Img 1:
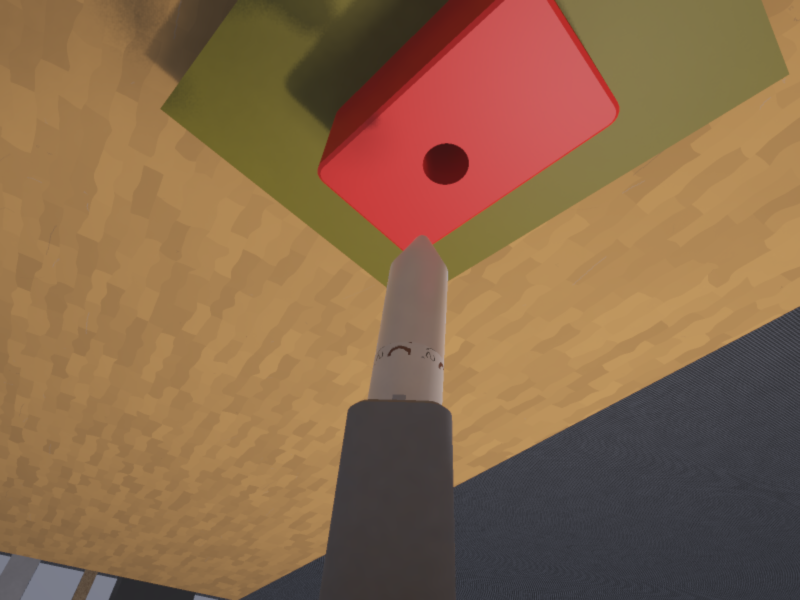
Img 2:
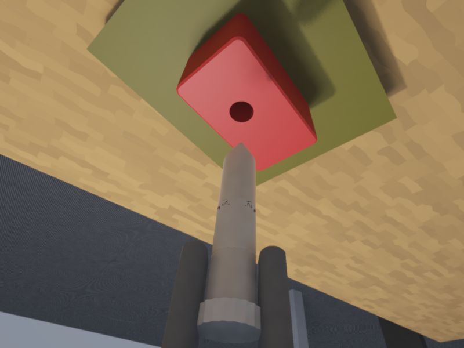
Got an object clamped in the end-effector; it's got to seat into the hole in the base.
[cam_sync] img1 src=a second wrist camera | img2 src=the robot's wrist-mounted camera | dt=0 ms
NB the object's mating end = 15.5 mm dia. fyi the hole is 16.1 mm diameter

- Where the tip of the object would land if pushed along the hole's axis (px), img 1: (425, 163)
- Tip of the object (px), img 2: (240, 145)
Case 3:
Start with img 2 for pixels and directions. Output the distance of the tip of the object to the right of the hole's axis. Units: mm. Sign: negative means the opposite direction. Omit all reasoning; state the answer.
0.7
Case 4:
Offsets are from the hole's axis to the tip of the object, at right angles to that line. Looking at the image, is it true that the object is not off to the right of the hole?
No
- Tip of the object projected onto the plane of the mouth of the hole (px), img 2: (243, 102)
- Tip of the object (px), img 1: (422, 240)
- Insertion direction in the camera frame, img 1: [0.06, -0.71, 0.70]
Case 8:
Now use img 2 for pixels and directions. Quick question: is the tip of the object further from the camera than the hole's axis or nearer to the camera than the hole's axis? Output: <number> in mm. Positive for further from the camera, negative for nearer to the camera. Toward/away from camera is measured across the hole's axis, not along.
-7.0
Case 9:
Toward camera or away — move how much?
7.0 mm away from the camera.
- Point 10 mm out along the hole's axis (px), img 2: (240, 120)
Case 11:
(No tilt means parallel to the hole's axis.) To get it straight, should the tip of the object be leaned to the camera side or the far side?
Lean it 2.5° to the camera side.
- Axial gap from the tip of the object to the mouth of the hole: 43.0 mm
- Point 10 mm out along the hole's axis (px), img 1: (446, 180)
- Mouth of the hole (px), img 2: (241, 112)
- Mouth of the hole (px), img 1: (445, 164)
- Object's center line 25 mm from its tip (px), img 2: (238, 178)
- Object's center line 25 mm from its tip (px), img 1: (415, 303)
